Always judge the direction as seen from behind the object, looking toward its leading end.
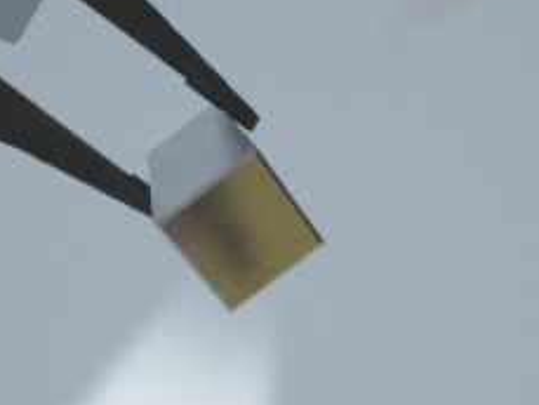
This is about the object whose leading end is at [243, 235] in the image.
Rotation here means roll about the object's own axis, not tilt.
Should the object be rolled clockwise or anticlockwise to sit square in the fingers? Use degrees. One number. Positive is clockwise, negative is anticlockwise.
19
